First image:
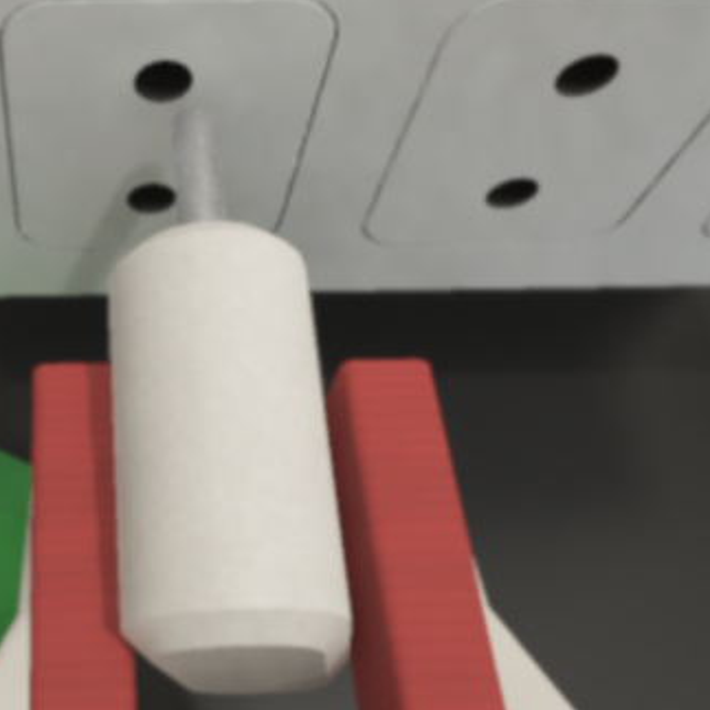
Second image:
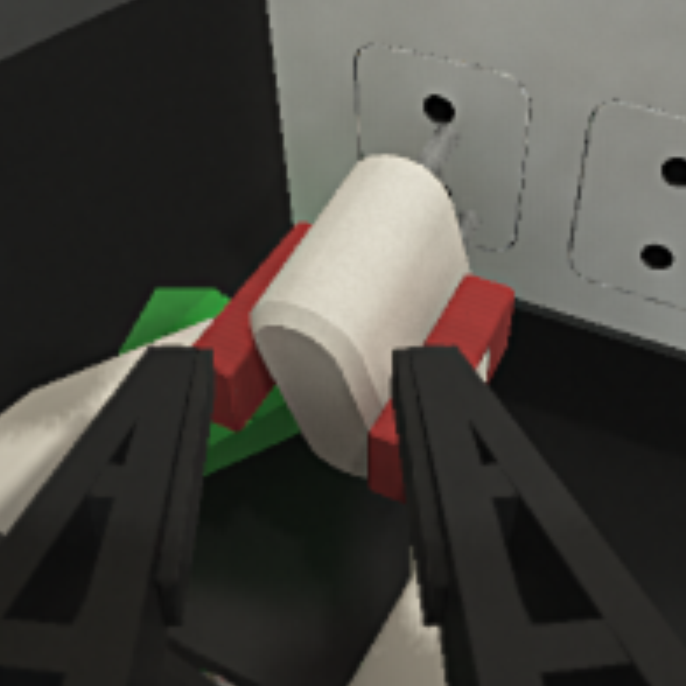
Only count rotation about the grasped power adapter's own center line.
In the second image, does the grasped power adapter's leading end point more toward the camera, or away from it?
Away

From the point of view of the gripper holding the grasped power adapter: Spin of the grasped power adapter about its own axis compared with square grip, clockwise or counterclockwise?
Counterclockwise

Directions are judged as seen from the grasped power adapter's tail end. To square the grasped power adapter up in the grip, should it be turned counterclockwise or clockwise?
Clockwise

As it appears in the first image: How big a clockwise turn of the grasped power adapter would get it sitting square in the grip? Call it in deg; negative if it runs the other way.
14
